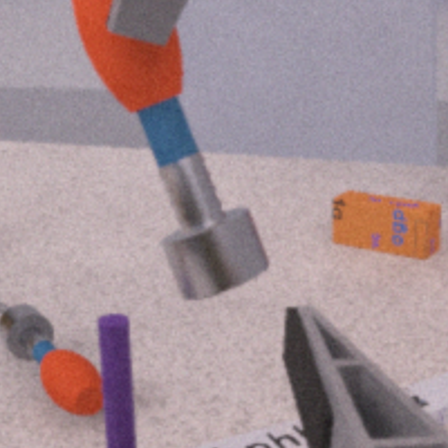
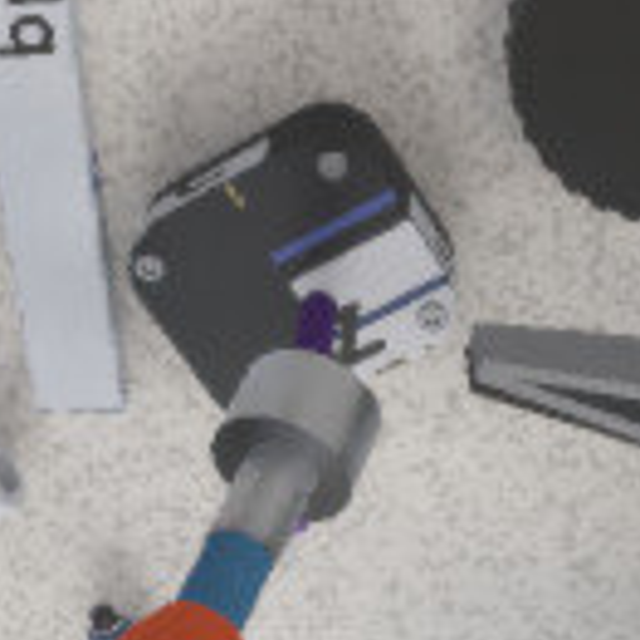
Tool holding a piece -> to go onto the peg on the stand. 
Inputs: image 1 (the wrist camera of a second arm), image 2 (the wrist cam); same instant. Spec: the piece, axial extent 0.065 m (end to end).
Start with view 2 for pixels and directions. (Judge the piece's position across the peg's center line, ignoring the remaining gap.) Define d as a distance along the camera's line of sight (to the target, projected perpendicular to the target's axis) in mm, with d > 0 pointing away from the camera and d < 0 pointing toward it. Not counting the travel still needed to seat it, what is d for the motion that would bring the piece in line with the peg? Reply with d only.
21.3
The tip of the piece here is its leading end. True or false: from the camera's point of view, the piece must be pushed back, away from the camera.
True
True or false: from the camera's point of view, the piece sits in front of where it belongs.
True
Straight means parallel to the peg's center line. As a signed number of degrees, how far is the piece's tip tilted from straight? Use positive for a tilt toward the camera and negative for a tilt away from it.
+17°
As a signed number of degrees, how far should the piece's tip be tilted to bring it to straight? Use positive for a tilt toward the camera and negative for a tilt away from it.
-17°
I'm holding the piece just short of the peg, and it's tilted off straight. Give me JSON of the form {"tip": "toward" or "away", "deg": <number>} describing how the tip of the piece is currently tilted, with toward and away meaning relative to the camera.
{"tip": "toward", "deg": 17}
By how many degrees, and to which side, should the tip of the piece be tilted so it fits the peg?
14° to the left
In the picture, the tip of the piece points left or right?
right
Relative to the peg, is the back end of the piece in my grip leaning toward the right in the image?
No
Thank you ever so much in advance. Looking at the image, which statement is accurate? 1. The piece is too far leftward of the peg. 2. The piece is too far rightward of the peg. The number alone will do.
2
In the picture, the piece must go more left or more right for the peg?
More left
